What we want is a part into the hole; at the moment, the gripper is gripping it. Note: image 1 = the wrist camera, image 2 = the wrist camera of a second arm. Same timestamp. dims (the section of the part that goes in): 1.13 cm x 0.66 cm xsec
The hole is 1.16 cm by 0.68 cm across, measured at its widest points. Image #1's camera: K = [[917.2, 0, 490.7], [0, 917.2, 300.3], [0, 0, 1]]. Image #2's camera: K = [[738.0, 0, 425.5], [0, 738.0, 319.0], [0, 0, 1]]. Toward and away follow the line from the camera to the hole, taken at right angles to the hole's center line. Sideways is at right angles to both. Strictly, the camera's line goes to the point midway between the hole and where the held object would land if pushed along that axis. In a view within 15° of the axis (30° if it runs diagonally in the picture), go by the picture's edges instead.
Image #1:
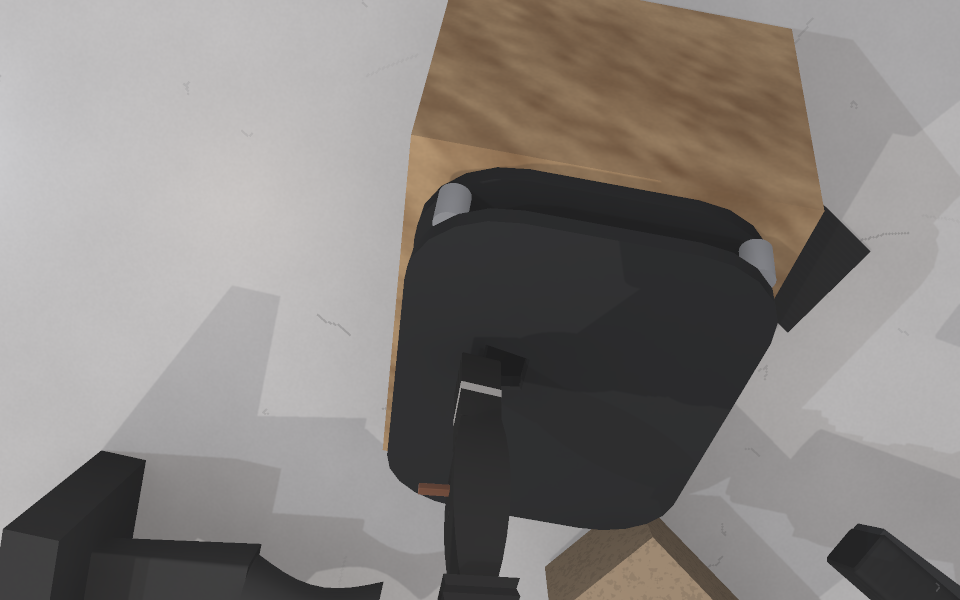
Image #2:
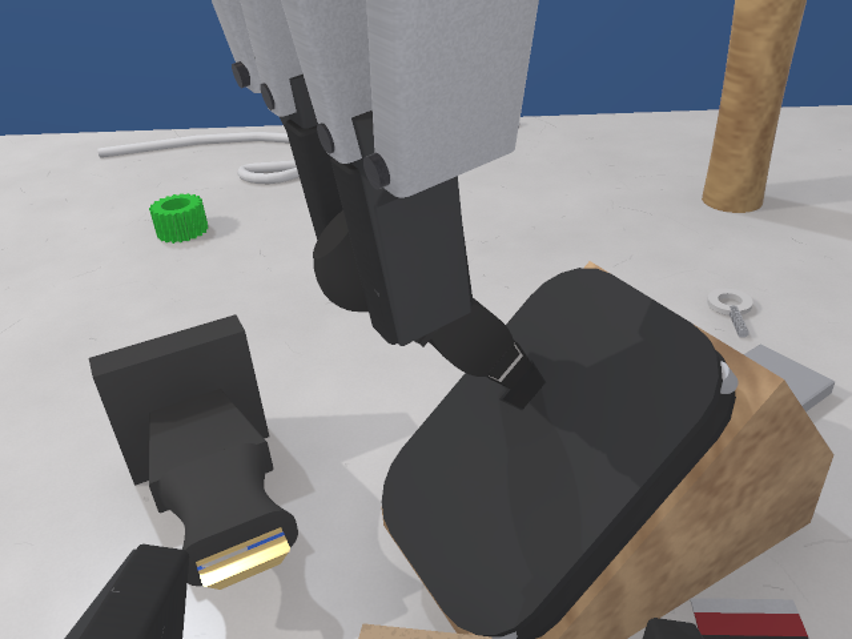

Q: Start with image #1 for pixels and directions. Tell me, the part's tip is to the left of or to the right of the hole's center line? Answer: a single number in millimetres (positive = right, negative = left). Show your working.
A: Tip at [477, 373], hole at [503, 371]
Gap along the axis ≈ 2.5 mm
Pushed straight in, it lands at [479, 361]
Its miss has a component of 24.7 px left
Scale that way ≈ 5.93 px/mm
Offset = 24.7 / 5.93 = 4.2 mm
Answer: -4.2
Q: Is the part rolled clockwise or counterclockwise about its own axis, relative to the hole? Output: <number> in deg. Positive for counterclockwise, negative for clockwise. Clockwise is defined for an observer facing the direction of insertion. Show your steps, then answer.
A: Across its tip, its midline runs from [459, 371] to [496, 374]
Matched to the hole, that would run from [459, 371] to [496, 374]
So it's rolled about 0°
Answer: 0
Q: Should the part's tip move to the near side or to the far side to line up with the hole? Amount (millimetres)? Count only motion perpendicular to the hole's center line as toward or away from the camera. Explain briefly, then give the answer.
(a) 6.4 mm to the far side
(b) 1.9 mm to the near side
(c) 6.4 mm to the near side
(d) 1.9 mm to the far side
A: Image #1: tip at [477, 373], hole at [503, 371]
Image #2: tip at [513, 369], hole at [524, 388]
Let g be the gap along the axis, d the offset away from image #1's camera, and s the offset to the right in image #1
s ≈ -4.2 mm
In image #1 it looks 0.9 mm out along the axis: 0.8 g + 0.6 d + 0.01 s = 0.9
In image #2 it looks -1.9 mm across the axis (down is positive): 1.0 d + 0.01 s = -1.9
Solving: g = 2.6 mm, d = -1.9 mm
Answer: d
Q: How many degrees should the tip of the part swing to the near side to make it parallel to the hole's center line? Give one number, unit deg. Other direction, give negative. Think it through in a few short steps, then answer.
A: If it were straight, the part would be seen about 54° from end-on
It's seen about 54° from end-on
Its back end leans 54 - 54 = 0°
Answer: 0
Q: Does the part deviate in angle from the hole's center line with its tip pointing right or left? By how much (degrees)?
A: Left, 7°
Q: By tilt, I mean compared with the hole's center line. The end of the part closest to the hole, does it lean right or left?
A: It leans left.
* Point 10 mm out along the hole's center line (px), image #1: [496, 420]
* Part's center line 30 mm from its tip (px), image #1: [475, 541]
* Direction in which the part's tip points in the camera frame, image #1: [0.00, -0.76, 0.65]
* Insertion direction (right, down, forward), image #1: [0.12, -0.75, 0.66]
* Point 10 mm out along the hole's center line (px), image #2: [503, 371]
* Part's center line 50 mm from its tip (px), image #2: [401, 282]
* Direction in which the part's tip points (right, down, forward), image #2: [0.53, 0.39, 0.76]
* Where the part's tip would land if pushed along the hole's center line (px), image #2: [518, 373]
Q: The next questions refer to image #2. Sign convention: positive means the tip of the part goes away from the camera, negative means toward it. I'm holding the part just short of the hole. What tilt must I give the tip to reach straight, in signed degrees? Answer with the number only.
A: -7
